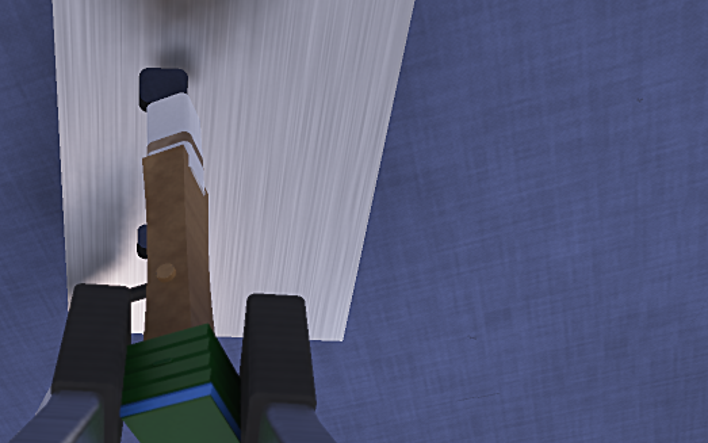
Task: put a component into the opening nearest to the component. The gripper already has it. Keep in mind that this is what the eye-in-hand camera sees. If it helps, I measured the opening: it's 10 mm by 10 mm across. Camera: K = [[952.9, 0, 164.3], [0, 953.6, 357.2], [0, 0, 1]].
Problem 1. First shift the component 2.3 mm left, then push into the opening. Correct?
No. Tilt the component's rear end 3° left and 8° toward the camera, pivoting on its tip. Twist it 24° clockwise, as seen from its rear end. Then make that move, and push it straight in.

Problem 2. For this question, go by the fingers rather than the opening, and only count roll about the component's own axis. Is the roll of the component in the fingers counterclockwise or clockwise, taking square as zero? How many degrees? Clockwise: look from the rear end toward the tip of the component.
counterclockwise, 23°
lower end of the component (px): [173, 114]
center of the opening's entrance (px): [163, 91]
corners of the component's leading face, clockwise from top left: [145, 104], [185, 90], [200, 123], [162, 136]
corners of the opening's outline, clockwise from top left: [139, 67], [188, 69], [186, 114], [138, 112]
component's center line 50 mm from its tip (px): [180, 302]
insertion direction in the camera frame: [0.02, -0.68, 0.73]
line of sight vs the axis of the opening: 28°
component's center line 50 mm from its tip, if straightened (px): [168, 270]
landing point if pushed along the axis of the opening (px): [174, 90]
